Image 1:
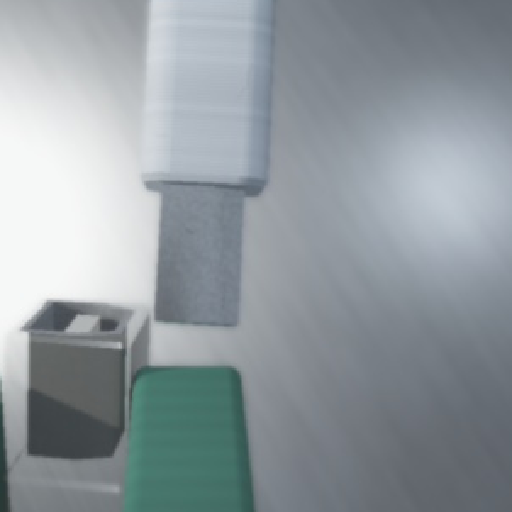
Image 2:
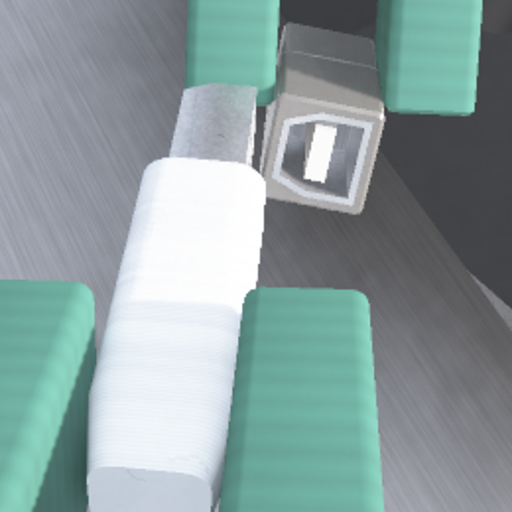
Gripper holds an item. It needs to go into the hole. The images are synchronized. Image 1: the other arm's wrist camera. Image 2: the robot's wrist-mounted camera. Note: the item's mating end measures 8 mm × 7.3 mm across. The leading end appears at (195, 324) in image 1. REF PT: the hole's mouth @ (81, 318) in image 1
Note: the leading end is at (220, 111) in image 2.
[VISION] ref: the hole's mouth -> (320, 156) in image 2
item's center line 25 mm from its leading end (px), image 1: (210, 49)
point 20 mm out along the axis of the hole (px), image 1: (83, 104)
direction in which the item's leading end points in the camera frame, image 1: [-0.06, 0.98, -0.17]
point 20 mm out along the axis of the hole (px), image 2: (320, 255)
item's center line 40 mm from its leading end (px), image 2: (154, 471)
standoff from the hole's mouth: 1 mm
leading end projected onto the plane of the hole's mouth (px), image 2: (221, 106)
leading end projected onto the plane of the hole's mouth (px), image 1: (195, 339)
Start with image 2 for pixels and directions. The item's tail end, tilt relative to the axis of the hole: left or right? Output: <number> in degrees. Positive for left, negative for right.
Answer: 1
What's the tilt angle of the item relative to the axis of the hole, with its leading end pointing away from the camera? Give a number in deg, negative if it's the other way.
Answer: -18
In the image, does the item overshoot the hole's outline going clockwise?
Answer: No.
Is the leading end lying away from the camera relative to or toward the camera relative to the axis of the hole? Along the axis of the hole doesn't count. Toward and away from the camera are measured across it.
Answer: toward
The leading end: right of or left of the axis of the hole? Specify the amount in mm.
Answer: left, 11 mm
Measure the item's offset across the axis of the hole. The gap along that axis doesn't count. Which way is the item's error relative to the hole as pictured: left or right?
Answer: Left
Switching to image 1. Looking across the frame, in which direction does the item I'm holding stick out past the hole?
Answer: To the right.
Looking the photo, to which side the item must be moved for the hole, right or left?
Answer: Left
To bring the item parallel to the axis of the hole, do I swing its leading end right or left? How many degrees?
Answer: right, 2 degrees
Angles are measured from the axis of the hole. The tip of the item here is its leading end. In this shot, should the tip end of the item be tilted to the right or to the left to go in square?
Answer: It should be tilted to the right.
